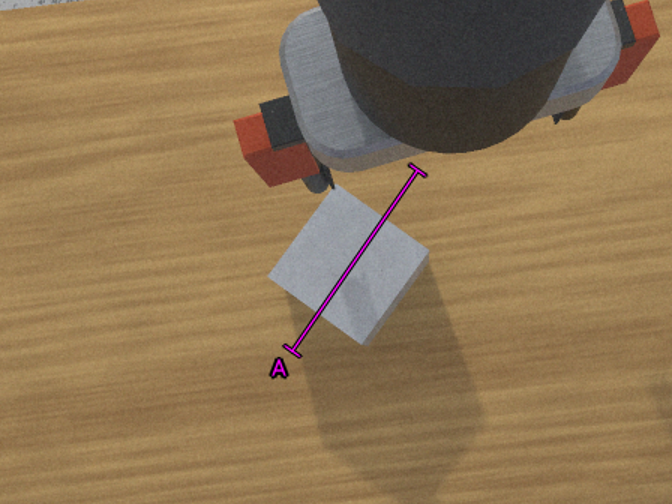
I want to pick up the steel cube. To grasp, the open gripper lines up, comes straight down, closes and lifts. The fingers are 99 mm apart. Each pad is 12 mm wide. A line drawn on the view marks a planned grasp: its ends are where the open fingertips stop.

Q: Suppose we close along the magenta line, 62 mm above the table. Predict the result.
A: The fingers miss it, and close on air.
